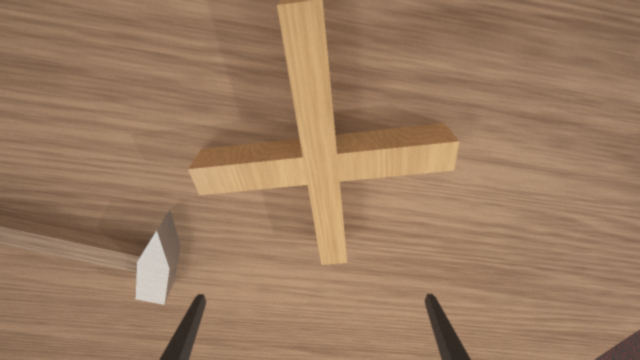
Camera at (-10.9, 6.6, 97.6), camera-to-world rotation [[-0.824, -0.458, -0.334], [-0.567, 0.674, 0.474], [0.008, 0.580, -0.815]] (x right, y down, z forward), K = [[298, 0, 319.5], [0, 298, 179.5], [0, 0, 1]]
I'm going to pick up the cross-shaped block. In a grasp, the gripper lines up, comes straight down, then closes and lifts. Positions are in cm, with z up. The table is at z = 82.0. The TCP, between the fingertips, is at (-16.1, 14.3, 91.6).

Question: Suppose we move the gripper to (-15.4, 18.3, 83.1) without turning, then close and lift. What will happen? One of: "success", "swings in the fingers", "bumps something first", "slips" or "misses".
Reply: bumps something first
